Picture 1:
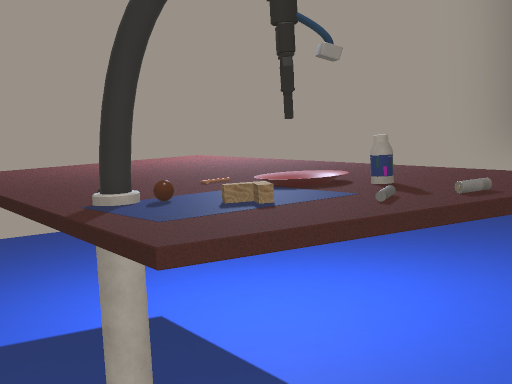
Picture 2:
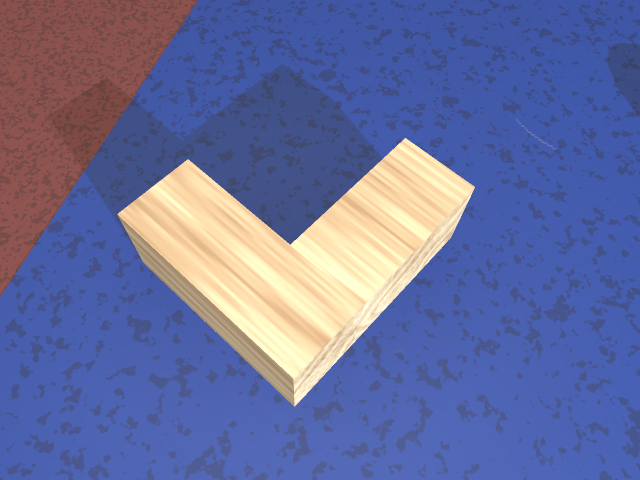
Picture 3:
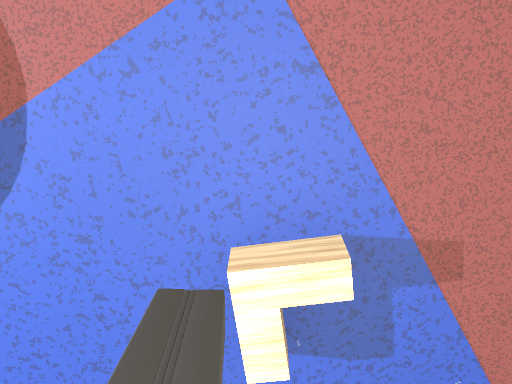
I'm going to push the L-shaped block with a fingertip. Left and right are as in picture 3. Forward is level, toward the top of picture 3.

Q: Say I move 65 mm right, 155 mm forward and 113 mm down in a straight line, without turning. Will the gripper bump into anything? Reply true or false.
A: false
